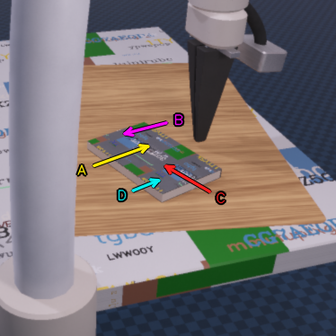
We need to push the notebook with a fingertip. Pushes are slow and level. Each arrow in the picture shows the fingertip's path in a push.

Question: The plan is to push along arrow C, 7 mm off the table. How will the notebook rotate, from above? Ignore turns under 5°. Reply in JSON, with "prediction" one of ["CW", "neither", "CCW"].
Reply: {"prediction": "neither"}
